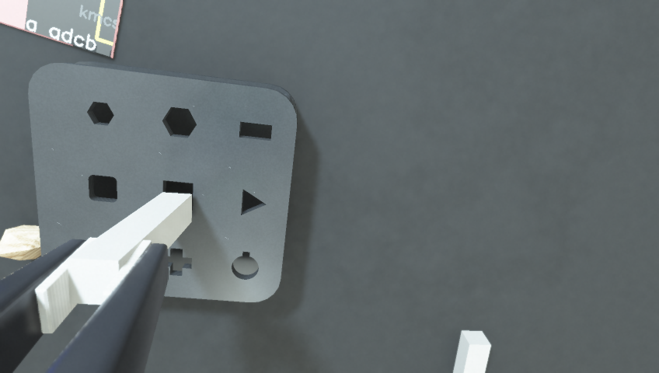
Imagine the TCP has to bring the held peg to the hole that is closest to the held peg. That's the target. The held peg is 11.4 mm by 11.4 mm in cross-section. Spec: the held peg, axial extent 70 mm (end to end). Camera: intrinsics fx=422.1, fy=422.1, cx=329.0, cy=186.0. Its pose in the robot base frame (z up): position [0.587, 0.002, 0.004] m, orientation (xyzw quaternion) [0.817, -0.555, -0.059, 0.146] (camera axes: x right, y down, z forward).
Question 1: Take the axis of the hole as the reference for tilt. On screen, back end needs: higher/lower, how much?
Lower, 6°
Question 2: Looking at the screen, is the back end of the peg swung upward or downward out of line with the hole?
upward
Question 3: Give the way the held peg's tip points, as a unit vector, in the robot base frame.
[-0.09, -0.04, -1.00]
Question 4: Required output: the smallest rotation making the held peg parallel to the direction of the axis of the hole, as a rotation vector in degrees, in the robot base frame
[2, -5, 0]
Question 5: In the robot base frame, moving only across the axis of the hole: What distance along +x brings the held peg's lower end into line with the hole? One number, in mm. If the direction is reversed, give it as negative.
3.5
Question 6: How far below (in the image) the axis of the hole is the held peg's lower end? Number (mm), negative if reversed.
3.8
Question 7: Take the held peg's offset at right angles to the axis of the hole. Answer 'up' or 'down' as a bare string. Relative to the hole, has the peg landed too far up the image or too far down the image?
down
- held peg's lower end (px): (177, 207)
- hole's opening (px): (177, 196)
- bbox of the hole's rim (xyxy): [162, 180, 193, 210]
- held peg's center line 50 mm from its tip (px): (127, 252)
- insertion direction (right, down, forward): [-0.07, -0.30, 0.95]
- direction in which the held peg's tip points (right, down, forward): [-0.07, -0.21, 0.98]
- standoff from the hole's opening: 2.5 mm
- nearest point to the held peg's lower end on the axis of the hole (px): (176, 198)
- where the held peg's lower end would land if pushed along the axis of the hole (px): (178, 205)
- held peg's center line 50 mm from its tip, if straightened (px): (129, 268)
